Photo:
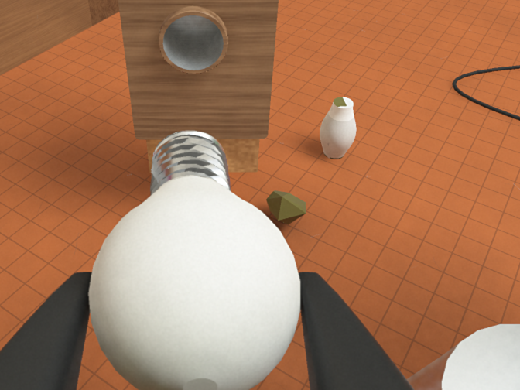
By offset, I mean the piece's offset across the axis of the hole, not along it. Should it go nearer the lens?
Yes
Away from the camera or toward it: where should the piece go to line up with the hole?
Toward it
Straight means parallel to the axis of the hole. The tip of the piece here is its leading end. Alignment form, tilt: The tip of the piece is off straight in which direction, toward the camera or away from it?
The tip is off straight by 4° away from the camera.
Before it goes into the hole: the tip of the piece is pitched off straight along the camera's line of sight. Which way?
Away from the lens
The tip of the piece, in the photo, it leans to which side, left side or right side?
left
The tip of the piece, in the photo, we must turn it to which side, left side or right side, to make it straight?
right
